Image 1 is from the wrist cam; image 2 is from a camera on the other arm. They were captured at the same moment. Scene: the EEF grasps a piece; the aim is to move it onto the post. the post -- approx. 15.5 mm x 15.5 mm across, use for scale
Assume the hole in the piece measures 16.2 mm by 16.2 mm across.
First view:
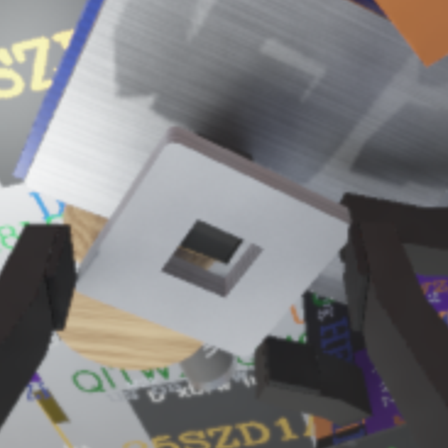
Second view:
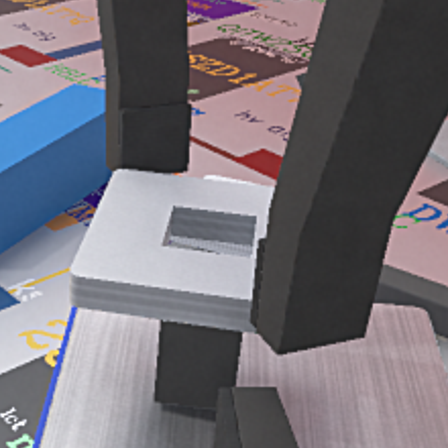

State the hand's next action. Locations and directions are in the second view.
Roll the piece 4° counterclockwise, as seen from its rear end. Then push it straight on.
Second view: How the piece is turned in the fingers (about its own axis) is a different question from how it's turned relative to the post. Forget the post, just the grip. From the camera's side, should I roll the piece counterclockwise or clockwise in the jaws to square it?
counterclockwise
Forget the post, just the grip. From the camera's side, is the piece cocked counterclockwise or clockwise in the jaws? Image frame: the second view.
clockwise
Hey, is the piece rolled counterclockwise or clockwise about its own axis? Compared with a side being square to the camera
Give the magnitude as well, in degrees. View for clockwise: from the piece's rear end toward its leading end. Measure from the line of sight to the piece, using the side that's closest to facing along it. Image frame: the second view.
Clockwise, 3°
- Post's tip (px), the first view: (212, 235)
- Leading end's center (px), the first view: (211, 239)
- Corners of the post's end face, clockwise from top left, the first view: (199, 206), (248, 225), (224, 262), (176, 245)
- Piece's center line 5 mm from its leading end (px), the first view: (211, 255)
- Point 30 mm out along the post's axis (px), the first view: (213, 338)
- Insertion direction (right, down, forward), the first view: [-0.03, -0.50, 0.87]
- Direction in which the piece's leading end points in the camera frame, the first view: [-0.03, -0.50, 0.87]
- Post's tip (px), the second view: (206, 268)
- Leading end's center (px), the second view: (207, 261)
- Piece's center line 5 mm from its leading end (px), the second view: (210, 238)
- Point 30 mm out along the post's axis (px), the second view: (223, 121)
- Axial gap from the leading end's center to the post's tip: 2 mm
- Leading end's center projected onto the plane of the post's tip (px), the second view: (206, 268)
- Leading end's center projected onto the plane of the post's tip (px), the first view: (211, 235)
